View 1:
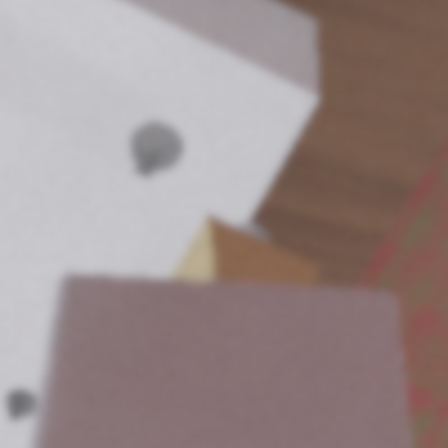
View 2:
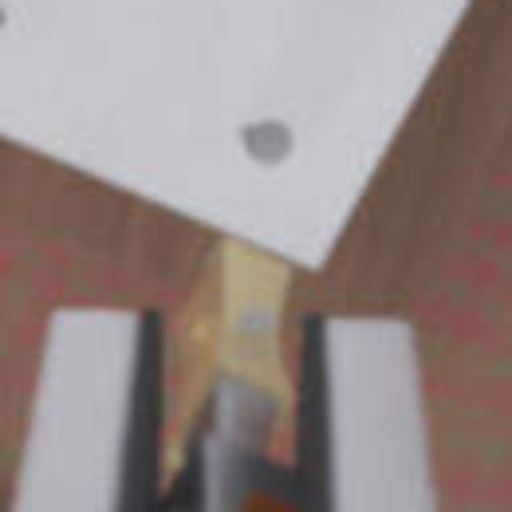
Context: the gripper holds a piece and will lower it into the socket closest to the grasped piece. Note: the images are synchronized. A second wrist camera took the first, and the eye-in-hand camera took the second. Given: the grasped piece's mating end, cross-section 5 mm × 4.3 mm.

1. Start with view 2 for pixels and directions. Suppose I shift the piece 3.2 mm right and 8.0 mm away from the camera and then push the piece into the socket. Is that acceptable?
No. That move goes the wrong way. Shift the piece 3.2 mm right and 8.0 mm toward the camera. Then guide it straight in.

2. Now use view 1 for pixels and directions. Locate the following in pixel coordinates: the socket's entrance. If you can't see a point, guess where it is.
[156, 147]

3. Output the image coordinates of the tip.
[244, 244]

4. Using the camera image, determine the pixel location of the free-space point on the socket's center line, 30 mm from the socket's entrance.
[137, 316]

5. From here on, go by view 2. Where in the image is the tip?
[233, 270]

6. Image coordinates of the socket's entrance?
[269, 142]

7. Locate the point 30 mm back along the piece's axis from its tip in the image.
[228, 441]

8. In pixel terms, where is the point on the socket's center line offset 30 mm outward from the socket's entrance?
[269, 288]

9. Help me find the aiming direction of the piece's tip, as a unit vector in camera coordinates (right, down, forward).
[0.04, -0.59, 0.80]

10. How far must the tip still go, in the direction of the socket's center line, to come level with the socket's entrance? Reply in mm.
11.5 mm

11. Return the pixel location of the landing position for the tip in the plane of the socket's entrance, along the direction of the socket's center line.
[235, 216]

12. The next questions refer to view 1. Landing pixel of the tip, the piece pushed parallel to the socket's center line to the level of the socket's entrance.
[246, 184]

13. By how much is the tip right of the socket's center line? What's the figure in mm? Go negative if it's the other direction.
8.1

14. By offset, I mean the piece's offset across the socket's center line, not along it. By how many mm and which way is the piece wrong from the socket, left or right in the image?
8.1 mm right
